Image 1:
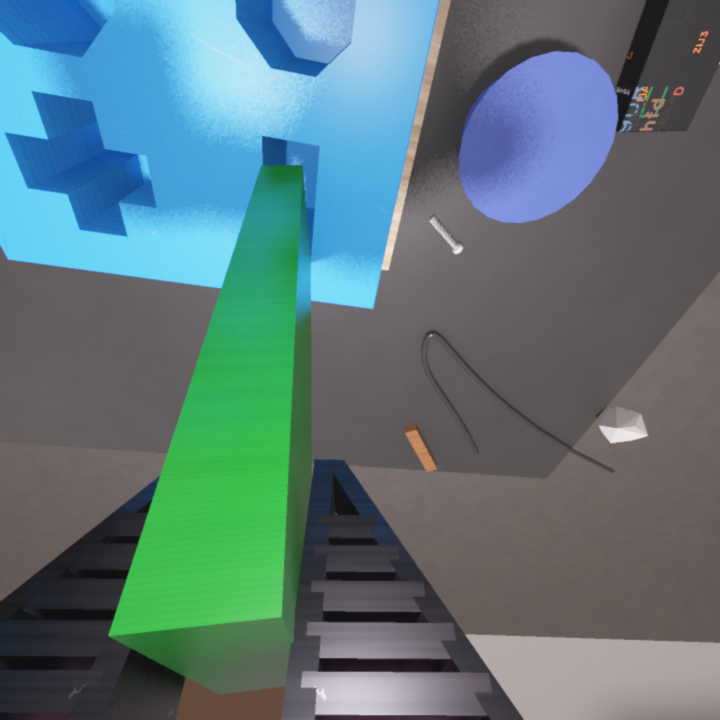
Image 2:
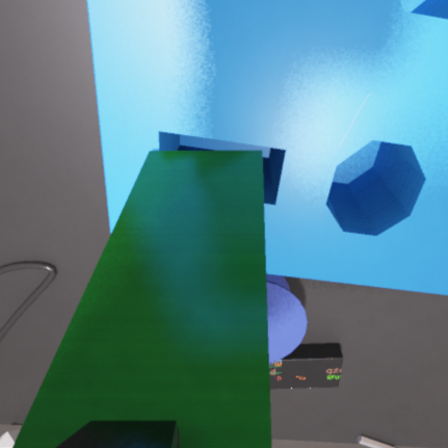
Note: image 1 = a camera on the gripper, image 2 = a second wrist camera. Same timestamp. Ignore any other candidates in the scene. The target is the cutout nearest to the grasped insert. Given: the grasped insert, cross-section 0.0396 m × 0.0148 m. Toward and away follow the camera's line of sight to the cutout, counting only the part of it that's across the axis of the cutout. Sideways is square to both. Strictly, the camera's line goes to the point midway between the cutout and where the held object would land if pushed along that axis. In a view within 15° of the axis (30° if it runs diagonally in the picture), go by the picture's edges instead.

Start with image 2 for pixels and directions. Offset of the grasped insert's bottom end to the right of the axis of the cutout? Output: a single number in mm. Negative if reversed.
-5
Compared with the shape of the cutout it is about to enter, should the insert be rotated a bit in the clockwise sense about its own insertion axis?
Yes
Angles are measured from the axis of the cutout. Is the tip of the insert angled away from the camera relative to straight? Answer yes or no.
no
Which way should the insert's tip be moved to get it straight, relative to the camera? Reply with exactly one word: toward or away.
away
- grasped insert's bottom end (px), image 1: (288, 219)
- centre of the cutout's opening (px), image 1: (289, 205)
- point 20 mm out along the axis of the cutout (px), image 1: (280, 225)
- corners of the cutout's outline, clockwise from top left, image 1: (262, 135), (319, 145), (310, 261), (263, 254)
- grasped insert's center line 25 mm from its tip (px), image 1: (285, 248)
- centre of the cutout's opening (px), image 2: (220, 170)
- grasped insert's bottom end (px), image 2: (207, 171)
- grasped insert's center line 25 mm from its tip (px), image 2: (200, 205)
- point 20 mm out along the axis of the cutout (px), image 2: (217, 190)
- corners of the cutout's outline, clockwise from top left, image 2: (158, 130), (286, 149), (275, 205), (159, 189)
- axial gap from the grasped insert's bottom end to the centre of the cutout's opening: 3 mm
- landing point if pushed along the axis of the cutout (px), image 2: (208, 169)
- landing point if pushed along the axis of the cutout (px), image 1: (289, 217)
